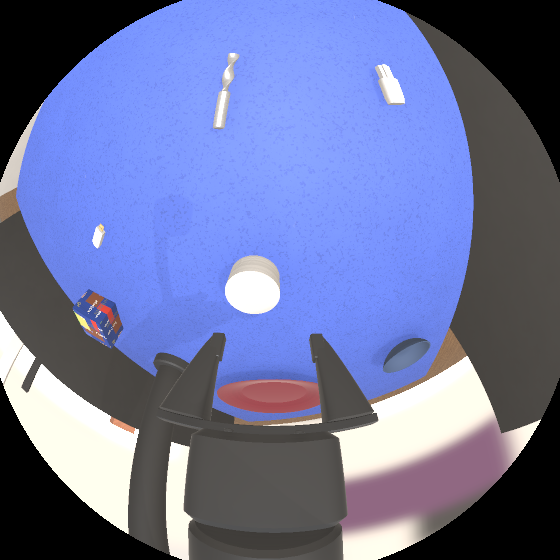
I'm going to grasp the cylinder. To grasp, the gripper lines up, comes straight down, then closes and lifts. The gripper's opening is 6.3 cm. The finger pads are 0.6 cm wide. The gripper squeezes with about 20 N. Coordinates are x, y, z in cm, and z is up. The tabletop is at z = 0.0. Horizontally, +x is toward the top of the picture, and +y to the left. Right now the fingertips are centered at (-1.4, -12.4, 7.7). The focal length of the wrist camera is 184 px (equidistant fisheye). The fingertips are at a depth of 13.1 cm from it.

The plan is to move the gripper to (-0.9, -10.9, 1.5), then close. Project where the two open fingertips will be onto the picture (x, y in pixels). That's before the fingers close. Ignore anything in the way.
(222, 281) and (285, 282)

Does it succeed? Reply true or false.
true
